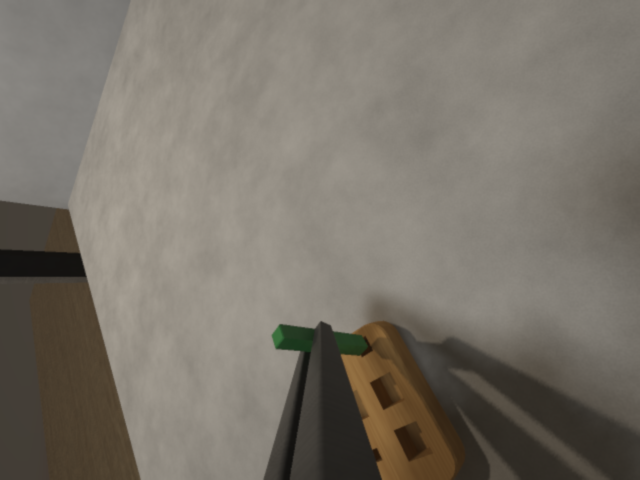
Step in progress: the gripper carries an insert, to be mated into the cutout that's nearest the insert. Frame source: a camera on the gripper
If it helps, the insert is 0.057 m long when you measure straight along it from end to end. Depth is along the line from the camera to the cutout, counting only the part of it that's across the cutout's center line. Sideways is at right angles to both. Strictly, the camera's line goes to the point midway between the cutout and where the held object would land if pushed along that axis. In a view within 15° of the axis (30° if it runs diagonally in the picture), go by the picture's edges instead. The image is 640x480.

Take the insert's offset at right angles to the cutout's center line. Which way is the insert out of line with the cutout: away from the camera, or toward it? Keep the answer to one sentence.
It is out of line toward the camera.
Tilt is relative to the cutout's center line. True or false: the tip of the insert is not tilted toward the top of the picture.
True
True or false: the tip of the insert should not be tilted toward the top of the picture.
False
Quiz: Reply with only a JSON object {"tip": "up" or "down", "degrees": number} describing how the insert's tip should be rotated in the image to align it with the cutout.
{"tip": "up", "degrees": 16}
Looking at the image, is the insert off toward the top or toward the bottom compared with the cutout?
It's off toward the top of the image.
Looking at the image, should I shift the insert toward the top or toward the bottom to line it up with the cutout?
Shift it toward the bottom of the image.
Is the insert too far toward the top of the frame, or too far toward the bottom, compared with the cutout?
Too far toward the top
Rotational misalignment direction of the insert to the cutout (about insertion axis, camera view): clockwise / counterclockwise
counterclockwise
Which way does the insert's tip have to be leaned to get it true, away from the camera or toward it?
Away
